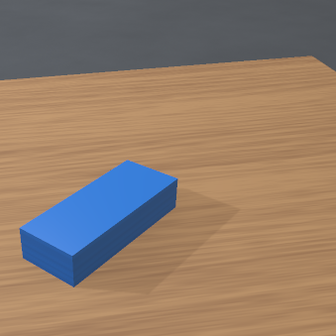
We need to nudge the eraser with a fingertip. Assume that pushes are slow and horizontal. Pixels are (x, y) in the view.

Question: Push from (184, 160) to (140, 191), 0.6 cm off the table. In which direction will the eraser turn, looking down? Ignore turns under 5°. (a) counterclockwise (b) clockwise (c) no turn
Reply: c
